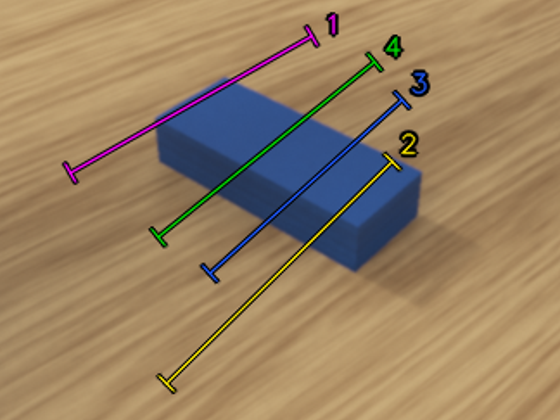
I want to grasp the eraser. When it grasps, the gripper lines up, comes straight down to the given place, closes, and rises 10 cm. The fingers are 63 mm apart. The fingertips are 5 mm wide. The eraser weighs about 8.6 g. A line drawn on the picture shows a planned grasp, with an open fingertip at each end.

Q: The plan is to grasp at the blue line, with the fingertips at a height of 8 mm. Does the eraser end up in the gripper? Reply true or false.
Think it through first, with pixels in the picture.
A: Open fingertips: (209, 273) and (402, 100)
Way in: clear.
The fingers overlap it by 3 mm from their tips.
Width at the pads: 20 mm
Once gripped, the pads press on it about 5° from head-on.
Weight: about 8.6 g
Center of mass: (284, 166), 8 mm horizontally from the middle of where it's gripped
The pads can hold that.
Answer: true
